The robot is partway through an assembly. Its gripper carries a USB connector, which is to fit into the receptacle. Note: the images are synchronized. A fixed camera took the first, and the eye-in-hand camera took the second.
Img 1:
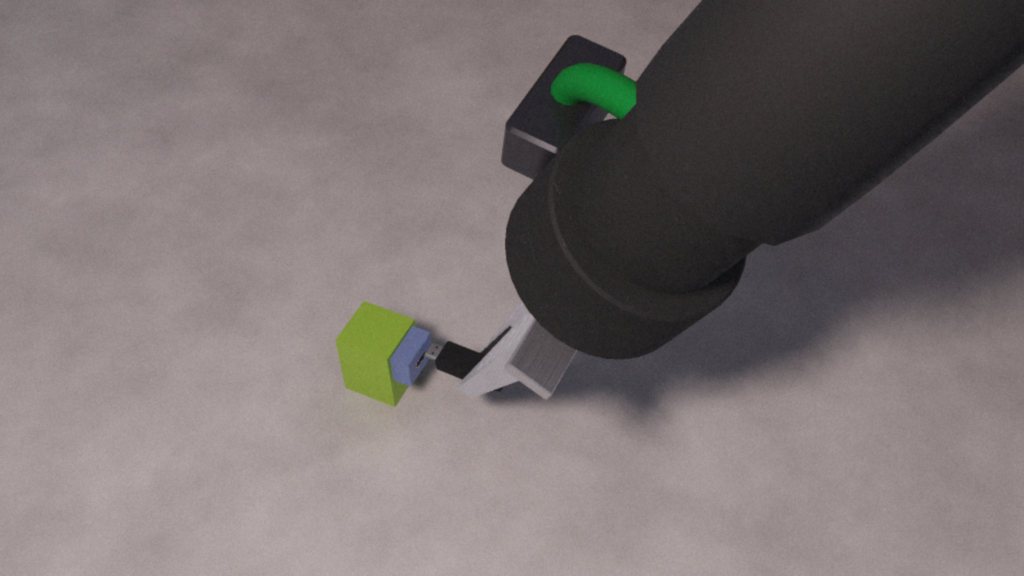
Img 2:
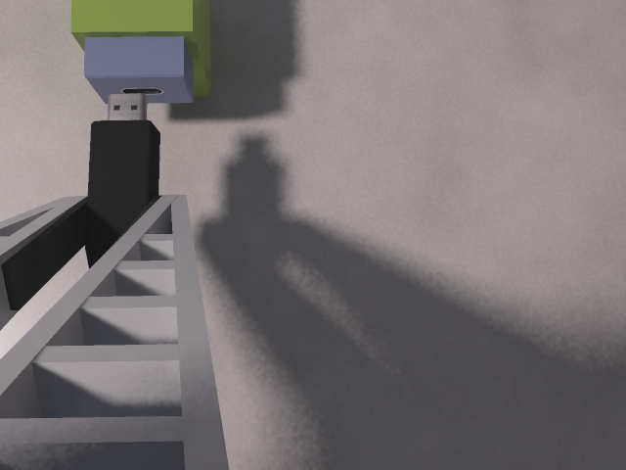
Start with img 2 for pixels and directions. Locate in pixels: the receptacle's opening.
x=142, y=91

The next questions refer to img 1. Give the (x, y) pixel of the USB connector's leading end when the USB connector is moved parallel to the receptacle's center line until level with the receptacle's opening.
x=418, y=345

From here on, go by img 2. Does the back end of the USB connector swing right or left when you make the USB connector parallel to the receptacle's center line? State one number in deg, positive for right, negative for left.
1

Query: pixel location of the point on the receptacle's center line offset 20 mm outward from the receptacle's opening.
x=141, y=173

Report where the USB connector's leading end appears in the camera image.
x=127, y=95

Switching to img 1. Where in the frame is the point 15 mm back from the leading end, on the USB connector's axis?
x=457, y=360

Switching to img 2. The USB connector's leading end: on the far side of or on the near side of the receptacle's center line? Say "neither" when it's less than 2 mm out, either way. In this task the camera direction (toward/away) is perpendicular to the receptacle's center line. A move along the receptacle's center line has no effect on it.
near side

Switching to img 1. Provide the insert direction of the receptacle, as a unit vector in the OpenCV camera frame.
[-0.90, -0.31, 0.31]

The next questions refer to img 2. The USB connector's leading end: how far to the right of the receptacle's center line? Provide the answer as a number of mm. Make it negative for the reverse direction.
-3

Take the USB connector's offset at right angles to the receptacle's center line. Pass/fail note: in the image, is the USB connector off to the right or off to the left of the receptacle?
Off to the left

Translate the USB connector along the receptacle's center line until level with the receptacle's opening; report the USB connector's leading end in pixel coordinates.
x=128, y=70

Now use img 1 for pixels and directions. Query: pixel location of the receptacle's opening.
x=420, y=359

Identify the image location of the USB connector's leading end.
x=428, y=349

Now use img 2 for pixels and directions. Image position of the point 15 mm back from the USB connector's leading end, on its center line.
x=125, y=162

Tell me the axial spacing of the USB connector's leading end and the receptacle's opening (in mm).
6

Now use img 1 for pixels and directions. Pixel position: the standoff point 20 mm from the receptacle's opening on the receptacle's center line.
x=458, y=373
